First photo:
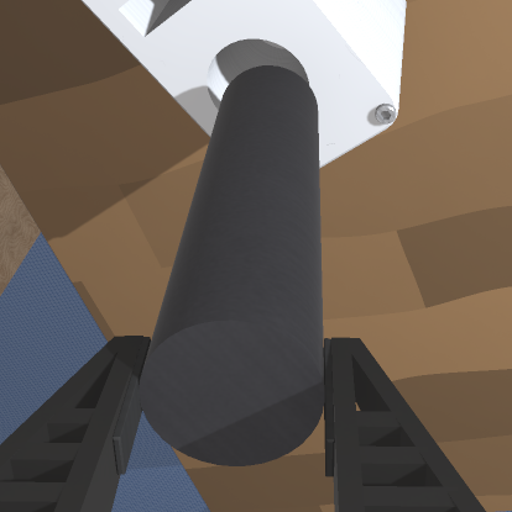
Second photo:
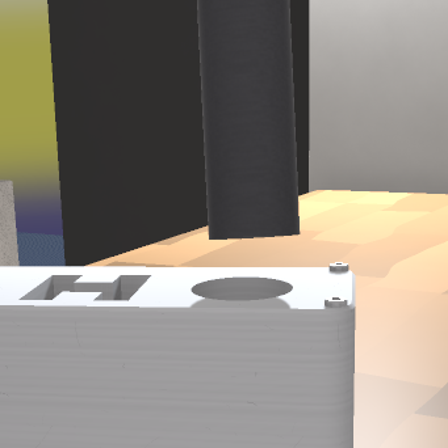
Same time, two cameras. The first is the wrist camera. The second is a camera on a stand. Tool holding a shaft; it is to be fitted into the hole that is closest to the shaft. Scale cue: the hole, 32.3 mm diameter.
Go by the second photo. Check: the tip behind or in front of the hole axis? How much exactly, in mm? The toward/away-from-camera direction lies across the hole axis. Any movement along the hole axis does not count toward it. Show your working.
The second photo: tip at (254, 237), hole at (241, 288)
The first photo: tip at (269, 112), hole at (257, 86)
Let g be the gap along the axis, d the offset away from the second photo's camera, and s the offset to the right in the second photo
s ≈ 4.2 mm
In the second photo it looks 16.2 mm out along the axis: 0.97 g + 0.23 d = 16.2
In the first photo it looks 5.9 mm out along the axis: 0.5 g - 0.78 d + 0.37 s = 5.9
Solving: g = 15.6 mm, d = 4.5 mm
So: behind, 4.5 mm
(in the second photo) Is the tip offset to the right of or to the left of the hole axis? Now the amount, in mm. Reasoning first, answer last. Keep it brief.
Tip at (254, 237), hole at (241, 288)
Gap along the axis ≈ 15.6 mm
Pushed straight in, it lands at (254, 284)
Its miss has a component of 13.2 px to the right
Scale that way ≈ 3.15 px/mm
Offset = 13.2 / 3.15 = 4.2 mm
So: right, 4.2 mm
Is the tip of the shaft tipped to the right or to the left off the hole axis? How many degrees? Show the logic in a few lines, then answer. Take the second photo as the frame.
Tip at (254, 237)
50 mm back along its center line: (246, 78)
If it were straight, that would be at (251, 75)
The difference has a component of 5.2 px to the left
At about 3.26 px/mm, that's 5.2 / 3.26 = 1.6 mm
Its rear end leans asin(1.6 / 50) = 2° that way, so its tip points to the right
So: right, 2°
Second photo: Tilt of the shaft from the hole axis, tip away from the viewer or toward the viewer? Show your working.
If it were straight, the shaft would be seen about 80° from end-on
It's seen about 91° from end-on
Its rear end leans 91 - 80 = 11° away from the viewer, so its tip points toward the viewer
So: toward
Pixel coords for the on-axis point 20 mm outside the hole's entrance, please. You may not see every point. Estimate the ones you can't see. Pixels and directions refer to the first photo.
(245, 119)
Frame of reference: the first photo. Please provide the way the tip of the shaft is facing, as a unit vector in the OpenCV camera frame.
[0.02, -0.44, 0.90]
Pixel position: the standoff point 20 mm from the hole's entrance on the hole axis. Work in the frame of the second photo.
(240, 226)
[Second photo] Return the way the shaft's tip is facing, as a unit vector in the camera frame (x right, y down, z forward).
[0.05, 1.00, 0.05]
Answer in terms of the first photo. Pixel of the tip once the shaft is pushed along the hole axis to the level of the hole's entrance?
(277, 87)
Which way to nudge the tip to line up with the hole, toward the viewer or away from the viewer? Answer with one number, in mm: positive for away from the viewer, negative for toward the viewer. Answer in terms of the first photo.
2.1
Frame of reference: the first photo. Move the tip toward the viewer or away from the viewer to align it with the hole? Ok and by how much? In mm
away, 2.1 mm
